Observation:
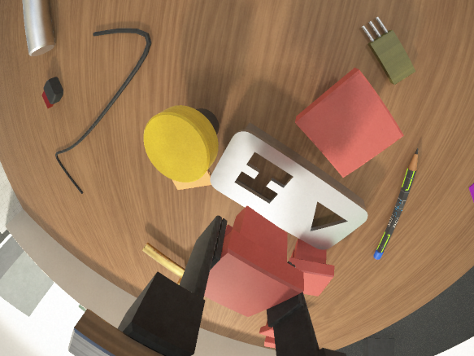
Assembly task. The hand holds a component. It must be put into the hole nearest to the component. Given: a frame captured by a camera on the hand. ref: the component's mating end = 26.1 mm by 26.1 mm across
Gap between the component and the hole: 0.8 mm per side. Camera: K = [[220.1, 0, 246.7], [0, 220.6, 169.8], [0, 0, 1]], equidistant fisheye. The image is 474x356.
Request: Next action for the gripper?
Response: Tilt the component's tail end 4.5° left and 6.8° away from the camera, pivoting on its leading end. Turn it 6.9° counterclockwise, as seen from its tail end. Move the component 4.3 mm left and 8.7 mm towards the camera. Then slide it straight in.
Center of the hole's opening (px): (262, 179)
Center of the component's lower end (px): (252, 233)
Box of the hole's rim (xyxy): [236, 151, 290, 203]
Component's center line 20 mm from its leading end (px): (246, 262)
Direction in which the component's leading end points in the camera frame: [0.16, -0.45, 0.88]
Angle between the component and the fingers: 16.0°
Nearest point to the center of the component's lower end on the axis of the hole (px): (247, 220)
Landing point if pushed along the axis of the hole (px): (265, 192)
